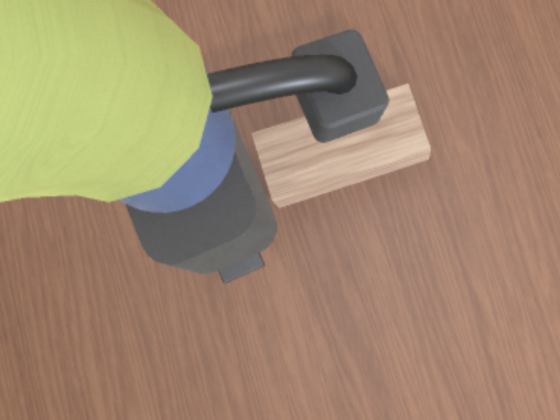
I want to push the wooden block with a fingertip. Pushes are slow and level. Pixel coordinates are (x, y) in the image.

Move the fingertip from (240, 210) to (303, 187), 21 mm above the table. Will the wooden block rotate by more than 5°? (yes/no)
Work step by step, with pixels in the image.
In the image, it goes mostly right.
The center of mass is at (342, 146).
The push's line passes below the center of mass.
Pushing right, below the center of mass, turns it counterclockwise.
Answer: yes
